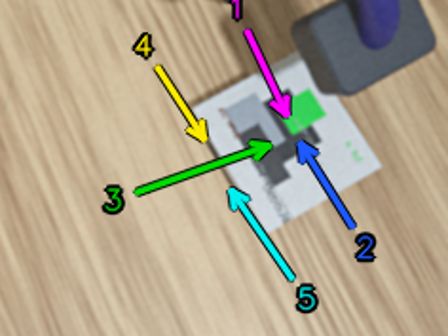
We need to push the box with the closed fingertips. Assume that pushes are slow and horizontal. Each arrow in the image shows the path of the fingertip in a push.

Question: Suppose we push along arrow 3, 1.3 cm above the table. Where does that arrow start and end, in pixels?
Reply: From (137, 192) to (268, 145)

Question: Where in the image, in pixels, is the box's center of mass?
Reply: (282, 141)

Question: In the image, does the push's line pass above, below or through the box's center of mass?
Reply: Through it

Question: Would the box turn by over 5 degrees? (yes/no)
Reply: no
